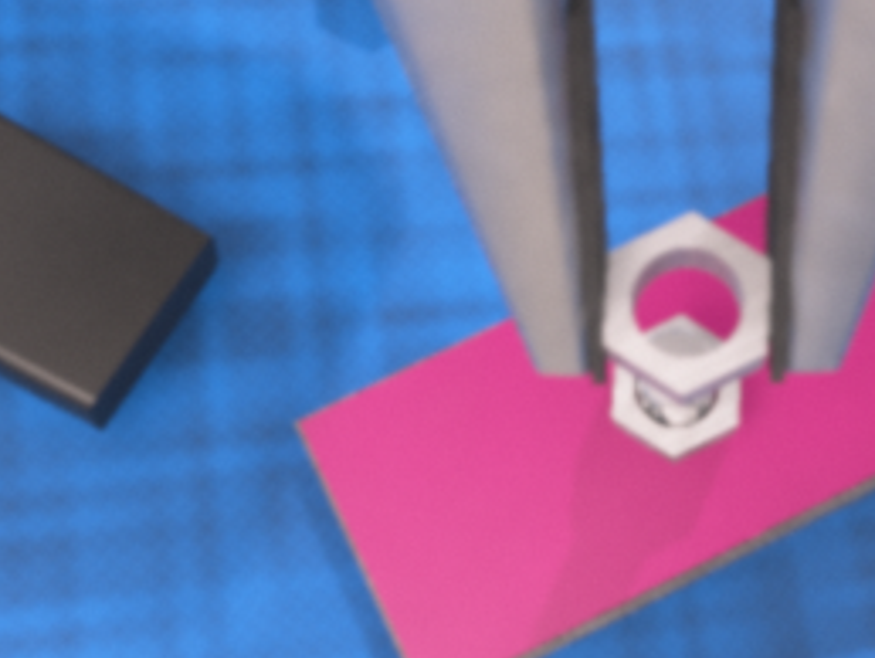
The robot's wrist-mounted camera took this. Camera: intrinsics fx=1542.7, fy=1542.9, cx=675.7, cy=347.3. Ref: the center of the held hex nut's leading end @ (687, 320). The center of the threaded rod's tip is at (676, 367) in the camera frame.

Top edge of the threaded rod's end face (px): (676, 328)
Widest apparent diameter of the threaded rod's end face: 79 px
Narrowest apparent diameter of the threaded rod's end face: 78 px
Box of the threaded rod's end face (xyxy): [636, 328, 715, 406]
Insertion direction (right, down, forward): [0.01, 0.19, 0.98]
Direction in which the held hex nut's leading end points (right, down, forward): [0.01, 0.19, 0.98]
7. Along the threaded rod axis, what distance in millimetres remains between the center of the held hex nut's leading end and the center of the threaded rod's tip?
Can't tell exactly from nearly end-on: probably 10 to 23 mm. A look from the side would help.
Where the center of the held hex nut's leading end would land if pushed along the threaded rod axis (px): (688, 366)
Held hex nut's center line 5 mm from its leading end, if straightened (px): (687, 302)
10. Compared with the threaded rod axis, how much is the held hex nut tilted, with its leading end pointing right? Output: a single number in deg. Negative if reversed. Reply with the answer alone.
0
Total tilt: 0°
